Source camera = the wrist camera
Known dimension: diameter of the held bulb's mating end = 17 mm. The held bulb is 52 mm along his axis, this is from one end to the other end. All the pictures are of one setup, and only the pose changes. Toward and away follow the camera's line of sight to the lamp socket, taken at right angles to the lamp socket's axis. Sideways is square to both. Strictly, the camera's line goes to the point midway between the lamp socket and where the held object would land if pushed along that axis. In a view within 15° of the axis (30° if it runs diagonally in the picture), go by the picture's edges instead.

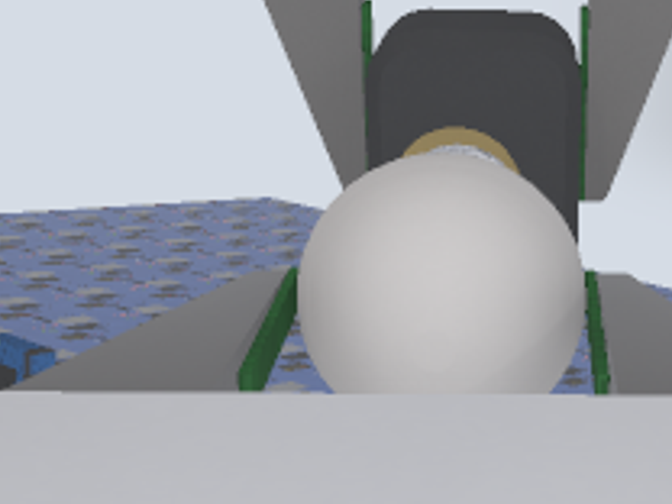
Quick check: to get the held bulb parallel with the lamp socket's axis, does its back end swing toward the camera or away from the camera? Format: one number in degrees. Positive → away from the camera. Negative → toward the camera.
0
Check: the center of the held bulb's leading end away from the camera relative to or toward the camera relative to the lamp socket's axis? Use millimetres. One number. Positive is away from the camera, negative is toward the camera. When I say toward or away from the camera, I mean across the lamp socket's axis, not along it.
-1.9
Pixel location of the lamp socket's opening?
(457, 190)
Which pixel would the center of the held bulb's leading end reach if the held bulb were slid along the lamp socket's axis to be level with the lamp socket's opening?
(462, 178)

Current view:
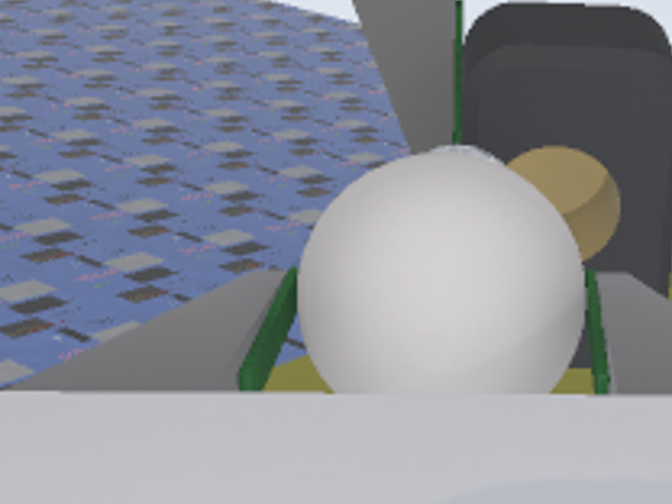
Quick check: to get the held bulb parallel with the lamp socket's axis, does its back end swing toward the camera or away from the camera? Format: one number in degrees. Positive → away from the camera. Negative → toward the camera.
9
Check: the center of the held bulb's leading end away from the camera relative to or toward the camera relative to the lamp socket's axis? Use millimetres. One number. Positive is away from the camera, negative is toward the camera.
-2.4
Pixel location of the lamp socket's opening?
(553, 208)
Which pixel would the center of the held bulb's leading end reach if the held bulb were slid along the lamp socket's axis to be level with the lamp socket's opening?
(459, 197)

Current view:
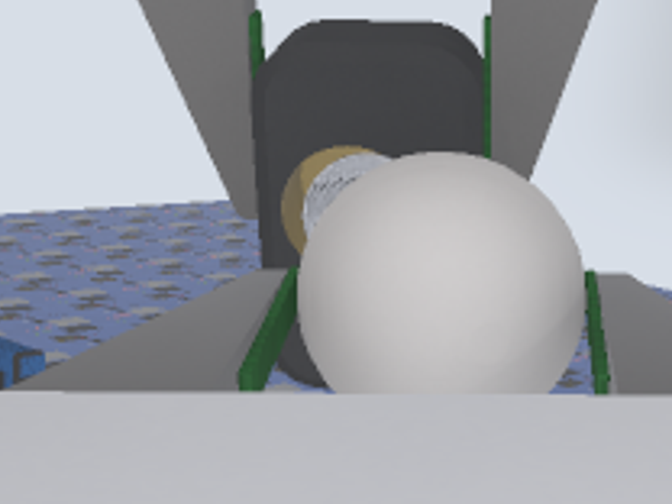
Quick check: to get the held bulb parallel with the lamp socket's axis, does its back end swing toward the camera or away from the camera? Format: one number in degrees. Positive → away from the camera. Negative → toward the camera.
10
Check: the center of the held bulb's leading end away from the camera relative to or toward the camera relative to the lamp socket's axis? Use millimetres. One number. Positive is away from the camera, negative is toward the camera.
-1.7
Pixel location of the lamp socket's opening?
(350, 212)
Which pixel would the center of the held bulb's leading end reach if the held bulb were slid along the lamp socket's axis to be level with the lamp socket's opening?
(365, 206)

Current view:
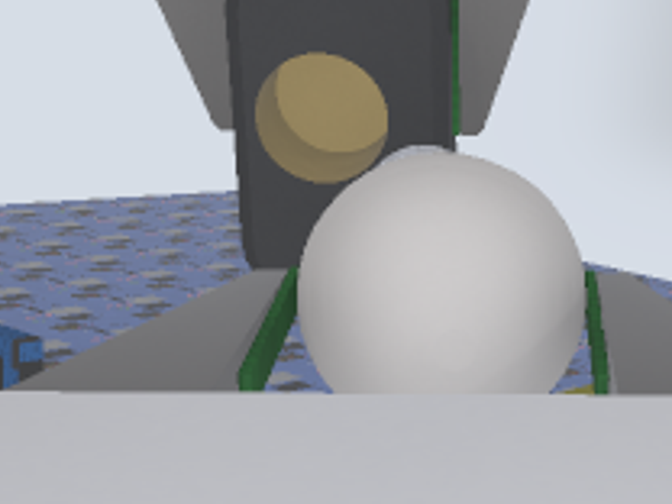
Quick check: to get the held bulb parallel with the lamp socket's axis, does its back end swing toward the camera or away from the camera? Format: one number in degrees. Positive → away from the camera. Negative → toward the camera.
3
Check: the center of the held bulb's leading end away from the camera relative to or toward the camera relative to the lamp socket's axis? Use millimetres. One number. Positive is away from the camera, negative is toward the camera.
1.8
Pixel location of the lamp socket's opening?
(321, 119)
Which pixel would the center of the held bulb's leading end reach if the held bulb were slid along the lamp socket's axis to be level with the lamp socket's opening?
(430, 178)
